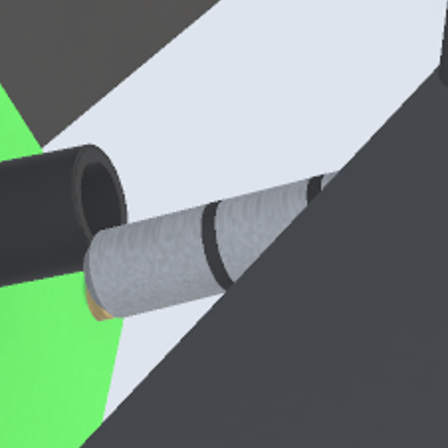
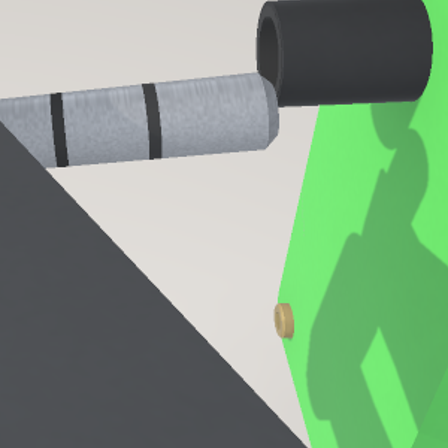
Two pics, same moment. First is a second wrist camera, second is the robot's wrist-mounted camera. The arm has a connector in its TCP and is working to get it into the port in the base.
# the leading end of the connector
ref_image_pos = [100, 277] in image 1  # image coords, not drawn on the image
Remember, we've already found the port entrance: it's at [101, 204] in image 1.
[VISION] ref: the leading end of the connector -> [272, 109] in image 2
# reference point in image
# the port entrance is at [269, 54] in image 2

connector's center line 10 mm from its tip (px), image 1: [235, 243]
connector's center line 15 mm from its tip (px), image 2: [83, 127]
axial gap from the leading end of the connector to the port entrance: 1 mm
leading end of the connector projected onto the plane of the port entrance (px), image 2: [289, 109]
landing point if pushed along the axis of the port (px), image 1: [82, 280]

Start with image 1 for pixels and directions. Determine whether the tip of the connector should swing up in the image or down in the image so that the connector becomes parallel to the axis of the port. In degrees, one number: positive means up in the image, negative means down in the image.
3

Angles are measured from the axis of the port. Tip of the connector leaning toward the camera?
No

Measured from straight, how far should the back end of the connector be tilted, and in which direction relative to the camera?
3°, away from the camera

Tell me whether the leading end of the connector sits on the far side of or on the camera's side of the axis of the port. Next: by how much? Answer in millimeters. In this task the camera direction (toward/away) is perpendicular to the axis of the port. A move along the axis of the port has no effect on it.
camera's side, 5 mm

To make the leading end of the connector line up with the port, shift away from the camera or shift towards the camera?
away
